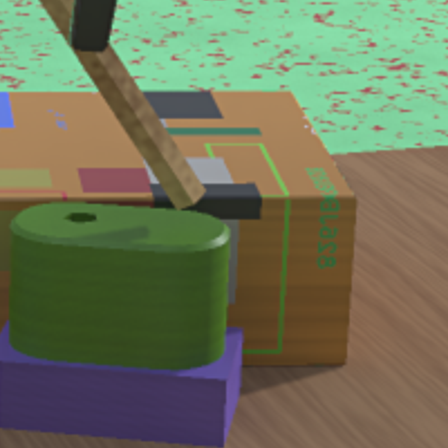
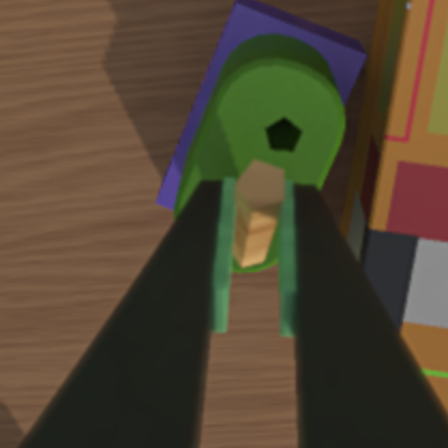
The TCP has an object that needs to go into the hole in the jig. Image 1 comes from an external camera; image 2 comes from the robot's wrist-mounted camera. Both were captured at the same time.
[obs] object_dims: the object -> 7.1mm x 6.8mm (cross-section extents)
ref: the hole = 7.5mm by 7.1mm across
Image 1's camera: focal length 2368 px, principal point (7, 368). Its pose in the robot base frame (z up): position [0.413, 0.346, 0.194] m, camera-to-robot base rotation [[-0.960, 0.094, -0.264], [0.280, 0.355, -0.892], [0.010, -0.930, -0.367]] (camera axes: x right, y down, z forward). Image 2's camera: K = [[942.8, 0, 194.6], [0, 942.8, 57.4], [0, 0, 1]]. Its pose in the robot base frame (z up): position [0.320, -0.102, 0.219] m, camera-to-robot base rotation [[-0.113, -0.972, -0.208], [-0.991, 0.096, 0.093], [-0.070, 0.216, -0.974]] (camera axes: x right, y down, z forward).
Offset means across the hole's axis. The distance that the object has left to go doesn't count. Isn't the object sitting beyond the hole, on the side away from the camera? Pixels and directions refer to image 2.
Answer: Yes
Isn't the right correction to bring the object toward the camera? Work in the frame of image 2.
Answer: Yes
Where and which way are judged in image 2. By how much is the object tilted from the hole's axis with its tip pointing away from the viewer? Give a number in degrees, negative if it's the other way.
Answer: +33
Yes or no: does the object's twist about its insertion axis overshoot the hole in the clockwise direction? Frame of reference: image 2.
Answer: No
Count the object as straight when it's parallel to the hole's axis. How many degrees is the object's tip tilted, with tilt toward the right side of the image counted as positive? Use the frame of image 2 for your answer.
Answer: -3°
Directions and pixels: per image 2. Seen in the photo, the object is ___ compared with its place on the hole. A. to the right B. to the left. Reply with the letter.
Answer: B
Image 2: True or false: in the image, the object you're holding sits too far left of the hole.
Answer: True
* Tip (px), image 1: (190, 199)
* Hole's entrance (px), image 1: (80, 217)
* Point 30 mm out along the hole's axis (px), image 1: (84, 77)
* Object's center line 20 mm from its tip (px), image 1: (140, 121)
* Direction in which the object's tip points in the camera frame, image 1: [0.54, 0.76, 0.36]
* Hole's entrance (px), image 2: (283, 135)
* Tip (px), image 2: (248, 249)
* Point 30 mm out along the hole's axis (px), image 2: (287, 189)
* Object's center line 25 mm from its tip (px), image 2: (253, 224)
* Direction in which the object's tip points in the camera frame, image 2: [0.02, 0.36, 0.93]
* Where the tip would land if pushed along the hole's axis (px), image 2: (248, 238)
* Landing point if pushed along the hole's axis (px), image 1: (189, 222)
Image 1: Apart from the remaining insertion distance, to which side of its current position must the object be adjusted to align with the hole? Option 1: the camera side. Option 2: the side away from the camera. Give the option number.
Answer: 2
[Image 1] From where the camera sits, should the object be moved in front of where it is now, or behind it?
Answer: behind
